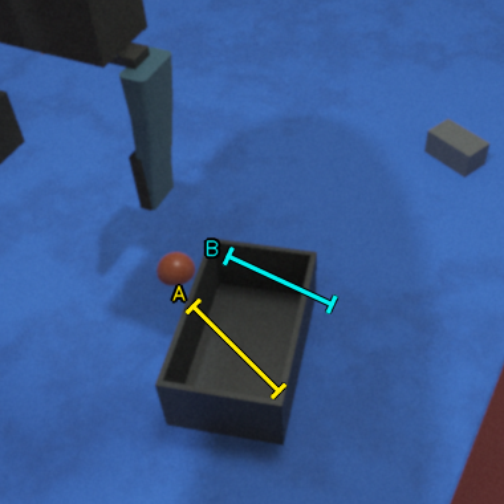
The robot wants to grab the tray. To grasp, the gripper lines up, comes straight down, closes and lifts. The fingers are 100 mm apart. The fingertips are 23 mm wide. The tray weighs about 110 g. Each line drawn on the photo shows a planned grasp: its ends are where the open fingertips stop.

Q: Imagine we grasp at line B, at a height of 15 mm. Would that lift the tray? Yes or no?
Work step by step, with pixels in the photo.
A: Open fingertips: (228, 256) and (331, 304)
Way in: clear.
The fingers overlap it by 39 mm from their tips.
They meet a corner or a slope.
That's too steep for friction to hold.
Answer: No
